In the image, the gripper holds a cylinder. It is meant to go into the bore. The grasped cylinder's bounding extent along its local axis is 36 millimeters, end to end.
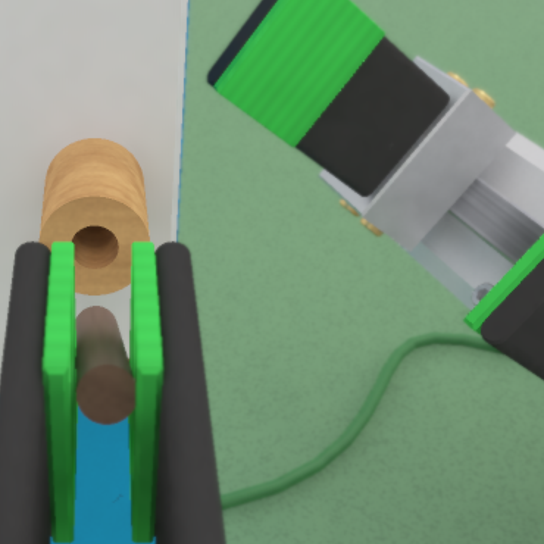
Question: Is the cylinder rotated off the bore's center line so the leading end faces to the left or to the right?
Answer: Left

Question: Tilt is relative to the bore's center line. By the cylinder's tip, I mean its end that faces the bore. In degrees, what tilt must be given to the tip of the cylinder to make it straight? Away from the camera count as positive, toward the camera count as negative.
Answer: -23.4°

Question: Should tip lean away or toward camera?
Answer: toward

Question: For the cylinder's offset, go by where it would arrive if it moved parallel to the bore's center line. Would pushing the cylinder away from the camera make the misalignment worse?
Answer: Yes

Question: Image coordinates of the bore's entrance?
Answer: x=94, y=247

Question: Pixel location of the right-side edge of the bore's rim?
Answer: x=118, y=247

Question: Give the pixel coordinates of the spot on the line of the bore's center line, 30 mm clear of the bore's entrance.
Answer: x=94, y=377

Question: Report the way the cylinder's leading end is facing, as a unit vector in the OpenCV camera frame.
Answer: [-0.03, -0.20, 0.98]

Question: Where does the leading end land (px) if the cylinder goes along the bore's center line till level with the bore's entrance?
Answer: x=95, y=269
